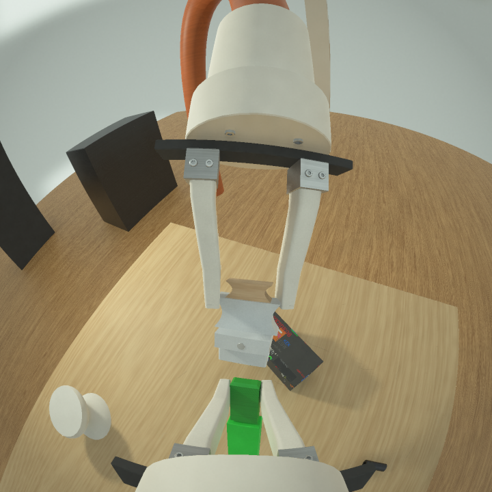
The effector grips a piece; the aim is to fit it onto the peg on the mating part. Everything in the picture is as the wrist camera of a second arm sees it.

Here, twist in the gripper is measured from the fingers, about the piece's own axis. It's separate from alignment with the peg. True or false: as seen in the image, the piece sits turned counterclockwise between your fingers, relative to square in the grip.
False

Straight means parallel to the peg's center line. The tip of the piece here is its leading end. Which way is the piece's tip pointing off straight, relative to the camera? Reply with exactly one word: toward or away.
away

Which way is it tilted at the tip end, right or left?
left

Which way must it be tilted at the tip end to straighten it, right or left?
right
